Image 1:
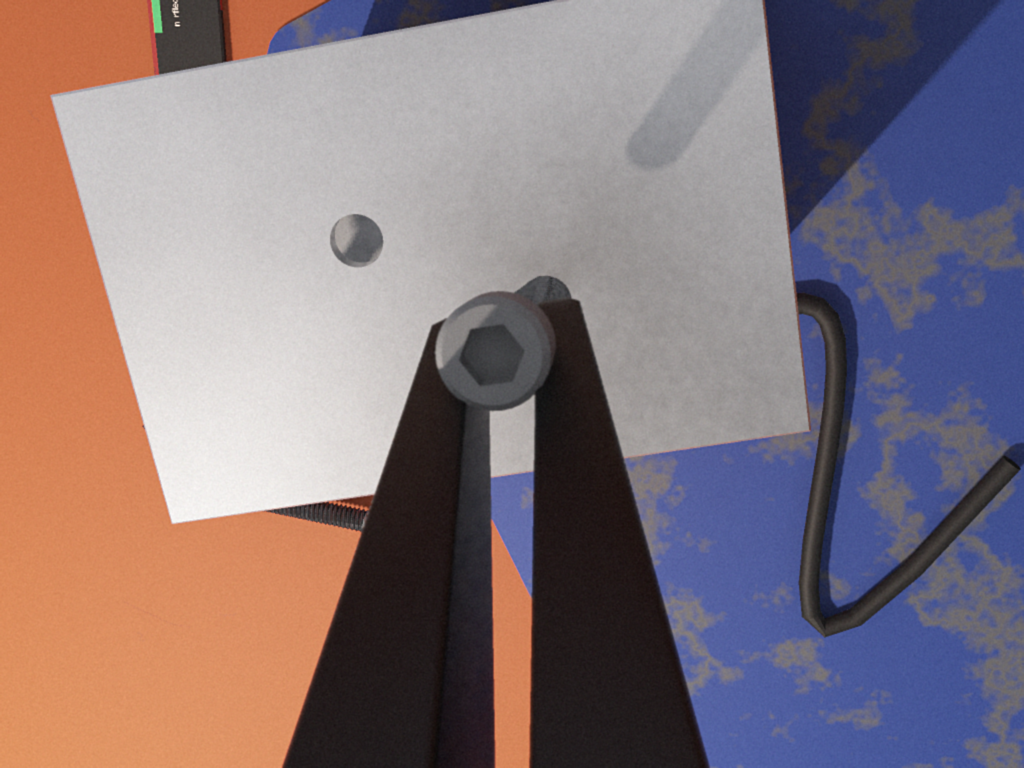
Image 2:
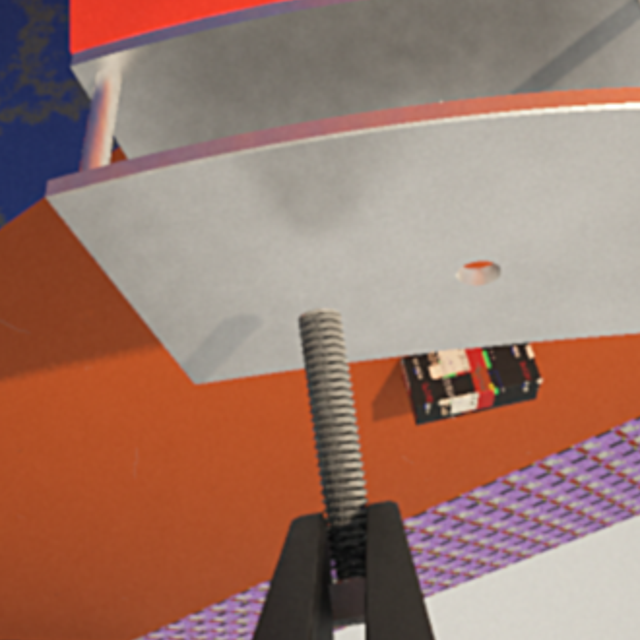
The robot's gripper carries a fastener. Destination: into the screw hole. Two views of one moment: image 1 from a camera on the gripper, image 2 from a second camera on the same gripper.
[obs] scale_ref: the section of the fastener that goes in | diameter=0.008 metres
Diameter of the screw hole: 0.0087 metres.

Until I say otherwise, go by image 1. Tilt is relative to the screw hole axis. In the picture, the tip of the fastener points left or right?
right
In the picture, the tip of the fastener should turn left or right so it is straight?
left
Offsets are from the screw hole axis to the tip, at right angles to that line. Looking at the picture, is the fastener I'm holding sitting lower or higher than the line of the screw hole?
lower
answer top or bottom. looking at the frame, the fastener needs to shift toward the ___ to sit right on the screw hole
top
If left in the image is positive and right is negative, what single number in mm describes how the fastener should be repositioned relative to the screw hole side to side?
+31.1 mm
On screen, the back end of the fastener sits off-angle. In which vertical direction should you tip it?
Down
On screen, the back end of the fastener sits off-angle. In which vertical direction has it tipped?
Up
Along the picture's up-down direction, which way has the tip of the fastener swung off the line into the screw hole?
Downward
